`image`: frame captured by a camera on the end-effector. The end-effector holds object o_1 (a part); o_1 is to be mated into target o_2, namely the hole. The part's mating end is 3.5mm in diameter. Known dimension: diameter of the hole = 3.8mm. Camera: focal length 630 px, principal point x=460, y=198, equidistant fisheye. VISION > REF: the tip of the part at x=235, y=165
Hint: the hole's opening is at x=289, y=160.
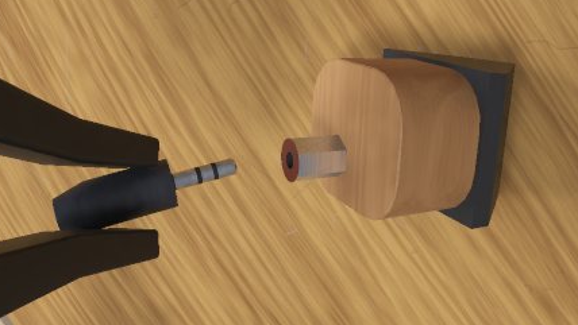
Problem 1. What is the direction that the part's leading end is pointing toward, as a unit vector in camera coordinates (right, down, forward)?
[0.83, -0.26, 0.50]
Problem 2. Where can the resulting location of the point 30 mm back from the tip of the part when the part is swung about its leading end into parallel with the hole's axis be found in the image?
x=93, y=180
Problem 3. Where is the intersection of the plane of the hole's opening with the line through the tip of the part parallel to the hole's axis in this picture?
x=288, y=160
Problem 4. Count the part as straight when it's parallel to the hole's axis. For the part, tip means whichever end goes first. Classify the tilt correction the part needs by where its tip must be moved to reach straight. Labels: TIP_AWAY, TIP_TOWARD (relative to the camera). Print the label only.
TIP_AWAY
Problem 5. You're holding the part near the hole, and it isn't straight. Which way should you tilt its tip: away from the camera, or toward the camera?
away
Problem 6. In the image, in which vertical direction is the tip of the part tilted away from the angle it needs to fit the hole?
Up
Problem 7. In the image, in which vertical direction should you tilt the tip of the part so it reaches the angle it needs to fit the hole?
Down
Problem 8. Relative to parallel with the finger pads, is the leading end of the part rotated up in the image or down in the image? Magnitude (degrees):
up, 15°
